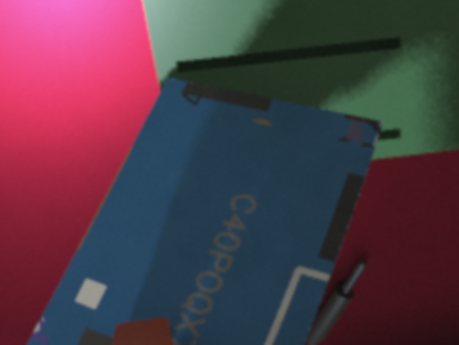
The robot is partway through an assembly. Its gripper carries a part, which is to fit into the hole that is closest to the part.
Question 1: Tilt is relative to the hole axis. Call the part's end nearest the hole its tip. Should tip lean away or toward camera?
away

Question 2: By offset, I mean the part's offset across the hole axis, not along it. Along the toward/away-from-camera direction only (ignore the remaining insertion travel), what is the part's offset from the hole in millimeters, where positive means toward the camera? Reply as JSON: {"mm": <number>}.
{"mm": -3.4}

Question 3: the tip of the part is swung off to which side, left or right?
right

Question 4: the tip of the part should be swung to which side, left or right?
left

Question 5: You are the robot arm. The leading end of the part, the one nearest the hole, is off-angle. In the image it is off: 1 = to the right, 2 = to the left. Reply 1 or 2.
1

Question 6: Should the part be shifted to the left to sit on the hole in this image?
No

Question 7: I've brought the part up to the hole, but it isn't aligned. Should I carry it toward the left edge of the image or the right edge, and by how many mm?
The right edge, 5.8 mm

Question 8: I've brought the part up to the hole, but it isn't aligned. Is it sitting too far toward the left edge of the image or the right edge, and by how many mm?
The left edge, 5.8 mm
